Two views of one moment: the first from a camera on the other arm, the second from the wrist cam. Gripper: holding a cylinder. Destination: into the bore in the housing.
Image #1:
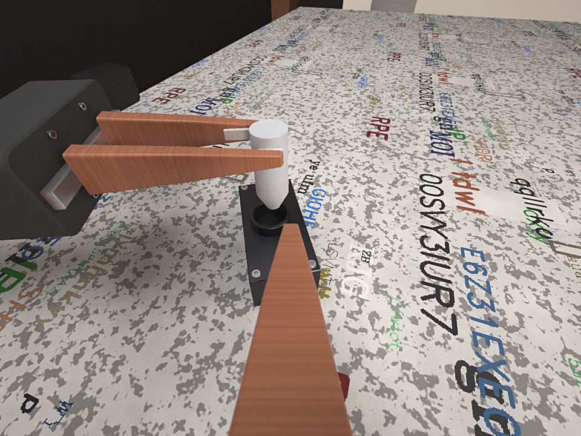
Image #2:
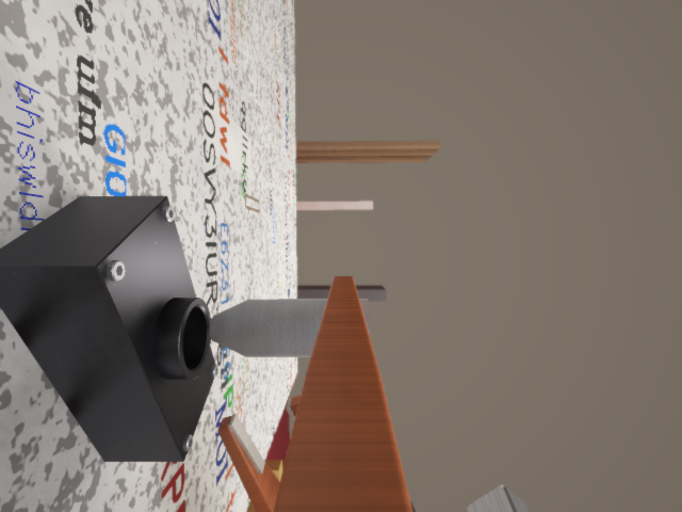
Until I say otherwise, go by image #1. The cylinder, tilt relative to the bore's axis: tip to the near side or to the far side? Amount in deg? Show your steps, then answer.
Tip at (273, 204)
50 mm back along its center line: (269, 149)
If it were straight, that would be at (269, 149)
The difference has a component of 0.0 px to the near side
At about 0.83 px/mm, that's 0.0 / 0.83 = 0.0 mm
Its rear end leans asin(0.0 / 50) = 0° that way
Answer: 0 deg
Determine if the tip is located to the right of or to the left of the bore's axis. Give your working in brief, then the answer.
Tip at (273, 204), bore at (269, 213)
Gap along the axis ≈ 6.5 mm
Pushed straight in, it lands at (273, 210)
Its miss has a component of 4.0 px right
Scale that way ≈ 1.24 px/mm
Offset = 4.0 / 1.24 = 3.2 mm
Answer: right
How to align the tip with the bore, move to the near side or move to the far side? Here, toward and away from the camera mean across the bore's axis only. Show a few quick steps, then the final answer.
Image #1: tip at (273, 204), bore at (269, 213)
Image #2: tip at (214, 327), bore at (197, 337)
Let g be the gap along the axis, d the offset away from image #1's camera, and s the offset to the right in image #1
s ≈ 3.2 mm
In image #1 it looks 6.4 mm out along the axis: 0.7 g + 0.71 d - 0.01 s = 6.4
In image #2 it looks 6.4 mm out along the axis: 0.93 g - 0.23 d + 0.29 s = 6.4
Solving: g = 6.5 mm, d = 2.6 mm
Answer: near side
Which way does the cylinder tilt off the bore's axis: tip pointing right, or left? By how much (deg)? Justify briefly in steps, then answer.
Tip at (273, 204)
50 mm back along its center line: (269, 149)
If it were straight, that would be at (269, 149)
The difference has a component of 0.0 px right
At about 1.52 px/mm, that's 0.0 / 1.52 = 0.0 mm
Its rear end leans asin(0.0 / 50) = 0° that way
Answer: 0 deg
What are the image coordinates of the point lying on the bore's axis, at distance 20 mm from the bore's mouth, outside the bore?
(268, 194)
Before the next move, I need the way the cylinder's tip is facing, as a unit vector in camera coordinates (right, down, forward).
[0.00, 0.70, 0.72]
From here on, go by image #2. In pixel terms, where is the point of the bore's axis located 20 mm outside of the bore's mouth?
(244, 337)
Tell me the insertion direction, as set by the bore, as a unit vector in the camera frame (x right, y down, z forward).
[-1.00, 0.00, 0.01]
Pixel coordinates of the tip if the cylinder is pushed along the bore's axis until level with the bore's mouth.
(199, 327)
